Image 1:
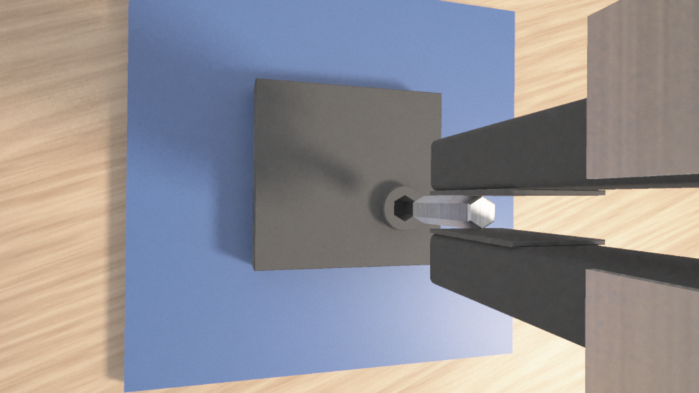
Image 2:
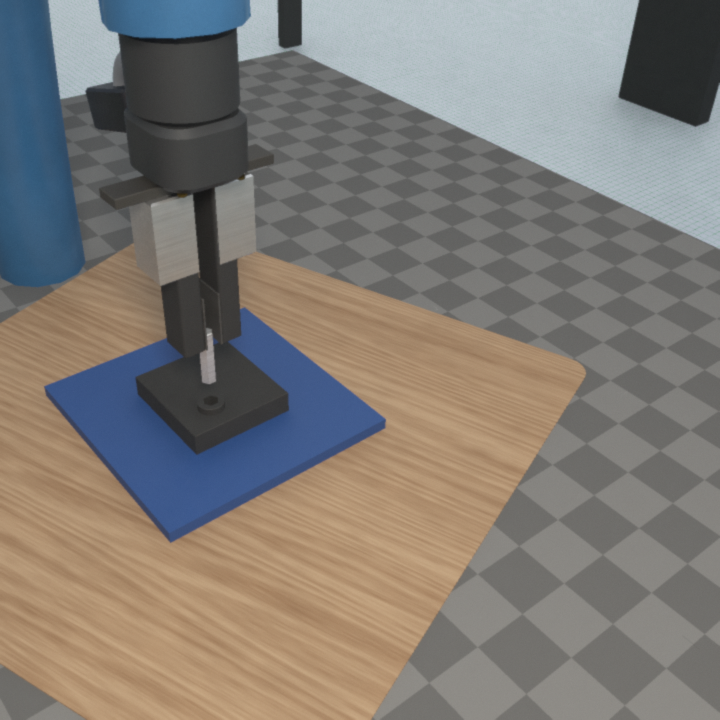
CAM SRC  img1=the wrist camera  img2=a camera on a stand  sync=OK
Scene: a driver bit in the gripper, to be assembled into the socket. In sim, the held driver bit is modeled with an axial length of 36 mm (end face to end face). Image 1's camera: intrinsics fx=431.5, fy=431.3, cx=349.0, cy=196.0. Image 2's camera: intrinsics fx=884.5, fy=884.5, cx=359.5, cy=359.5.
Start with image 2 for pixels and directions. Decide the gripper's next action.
It's lined up and straight, so slide it straight in.
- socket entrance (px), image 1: [404, 208]
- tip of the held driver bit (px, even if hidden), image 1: [423, 209]
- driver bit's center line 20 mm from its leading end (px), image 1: [452, 211]
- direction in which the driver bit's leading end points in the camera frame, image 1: [-0.26, 0.01, 0.96]
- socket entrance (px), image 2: [210, 400]
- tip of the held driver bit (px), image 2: [209, 380]
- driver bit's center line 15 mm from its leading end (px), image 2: [207, 360]
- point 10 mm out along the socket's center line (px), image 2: [209, 387]
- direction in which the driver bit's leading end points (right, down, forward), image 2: [-0.04, 0.80, 0.60]
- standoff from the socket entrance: 16 mm
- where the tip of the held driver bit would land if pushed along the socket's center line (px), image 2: [210, 400]
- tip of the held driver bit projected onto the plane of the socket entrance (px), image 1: [405, 208]
